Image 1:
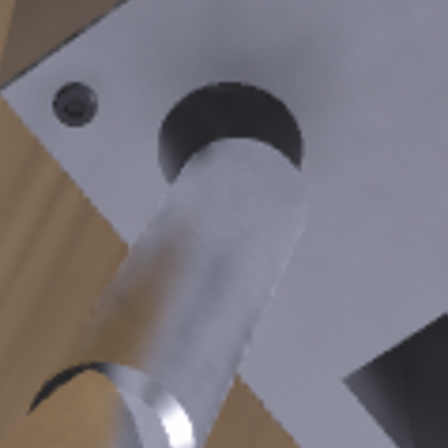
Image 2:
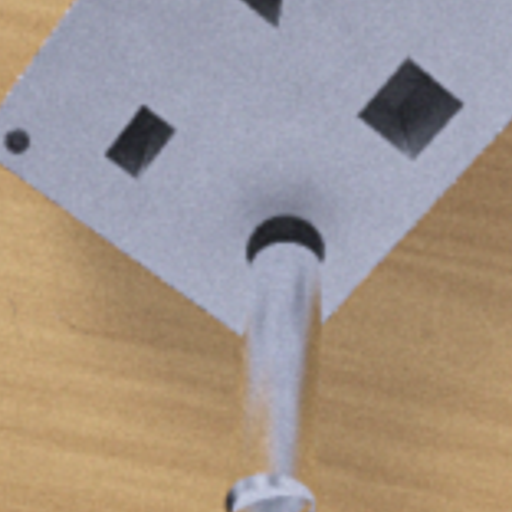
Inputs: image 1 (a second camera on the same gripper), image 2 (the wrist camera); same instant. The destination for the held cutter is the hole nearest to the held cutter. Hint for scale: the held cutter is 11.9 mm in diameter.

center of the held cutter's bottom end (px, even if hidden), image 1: (243, 196)
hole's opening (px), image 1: (229, 148)
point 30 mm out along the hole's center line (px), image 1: (231, 293)
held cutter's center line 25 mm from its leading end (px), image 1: (190, 294)
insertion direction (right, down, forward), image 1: [0.10, -0.31, 0.94]
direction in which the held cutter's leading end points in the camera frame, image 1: [0.28, -0.21, 0.94]
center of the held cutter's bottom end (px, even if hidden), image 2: (286, 268)
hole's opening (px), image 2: (285, 252)
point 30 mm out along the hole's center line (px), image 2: (288, 329)
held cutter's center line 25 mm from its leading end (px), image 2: (280, 364)
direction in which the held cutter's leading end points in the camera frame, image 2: [0.07, -0.64, 0.77]
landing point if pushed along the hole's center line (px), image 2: (286, 245)
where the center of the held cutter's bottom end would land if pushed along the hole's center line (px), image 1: (242, 152)
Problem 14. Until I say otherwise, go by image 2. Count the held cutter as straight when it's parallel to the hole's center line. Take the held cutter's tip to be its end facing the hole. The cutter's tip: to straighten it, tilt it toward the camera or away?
Away, by 11°.
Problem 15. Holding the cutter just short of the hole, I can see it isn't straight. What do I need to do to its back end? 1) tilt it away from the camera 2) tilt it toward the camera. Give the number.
2
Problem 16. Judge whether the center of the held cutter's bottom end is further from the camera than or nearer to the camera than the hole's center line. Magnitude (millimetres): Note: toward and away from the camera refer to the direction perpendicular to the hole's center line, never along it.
1 mm nearer
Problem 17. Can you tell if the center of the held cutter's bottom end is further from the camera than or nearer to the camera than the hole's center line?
nearer
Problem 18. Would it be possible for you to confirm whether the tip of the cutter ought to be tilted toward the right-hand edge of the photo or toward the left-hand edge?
It ought to be tilted toward the left-hand edge.
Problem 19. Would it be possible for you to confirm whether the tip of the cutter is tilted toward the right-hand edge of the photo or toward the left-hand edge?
It is tilted toward the right-hand edge.
